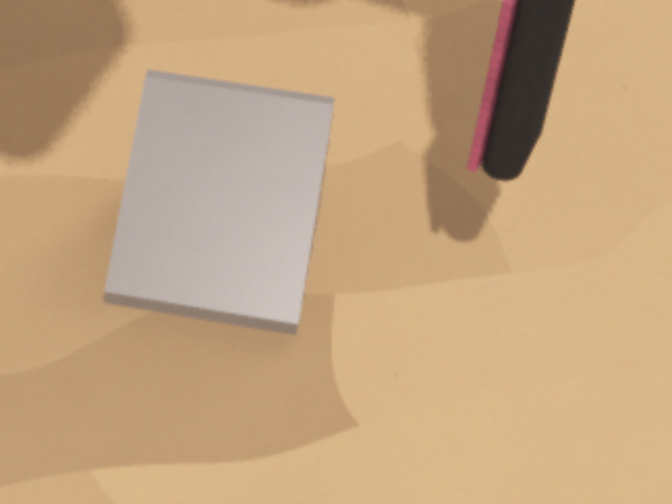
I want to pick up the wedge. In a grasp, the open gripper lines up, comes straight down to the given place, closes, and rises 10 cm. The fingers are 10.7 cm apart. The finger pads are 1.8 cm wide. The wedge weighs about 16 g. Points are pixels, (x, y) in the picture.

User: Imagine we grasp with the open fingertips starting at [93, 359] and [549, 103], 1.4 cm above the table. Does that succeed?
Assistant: No
